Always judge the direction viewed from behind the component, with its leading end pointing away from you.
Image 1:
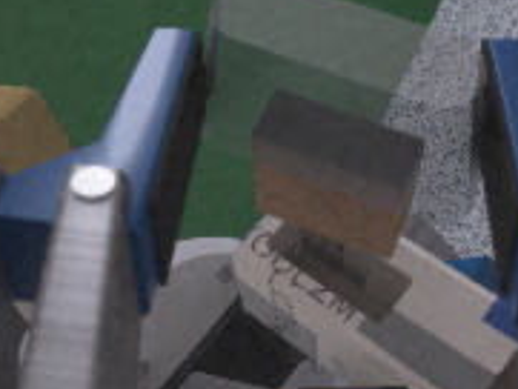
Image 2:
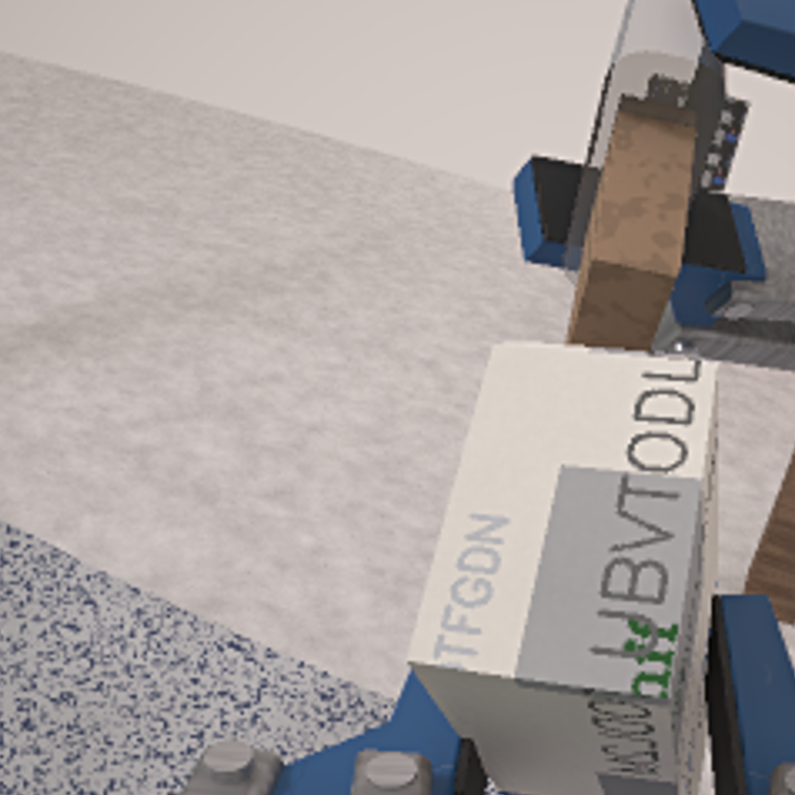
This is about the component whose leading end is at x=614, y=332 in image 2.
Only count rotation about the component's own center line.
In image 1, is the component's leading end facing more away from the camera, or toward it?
away
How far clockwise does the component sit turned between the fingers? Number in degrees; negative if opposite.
20
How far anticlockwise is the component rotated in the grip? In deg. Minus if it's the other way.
-20
